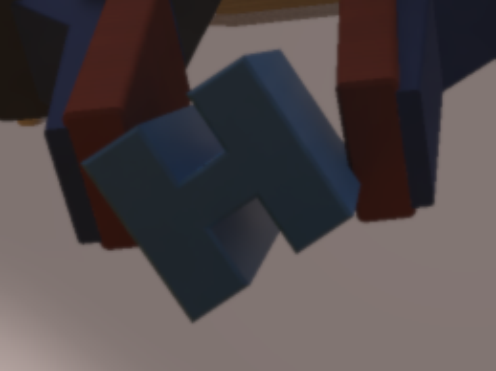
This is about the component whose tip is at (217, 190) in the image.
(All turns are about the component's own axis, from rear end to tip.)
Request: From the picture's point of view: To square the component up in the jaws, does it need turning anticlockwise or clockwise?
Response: Clockwise

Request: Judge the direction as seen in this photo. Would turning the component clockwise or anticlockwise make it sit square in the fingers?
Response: Clockwise

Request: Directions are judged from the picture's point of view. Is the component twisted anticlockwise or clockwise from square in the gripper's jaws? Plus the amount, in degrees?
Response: Anticlockwise, 27.3°
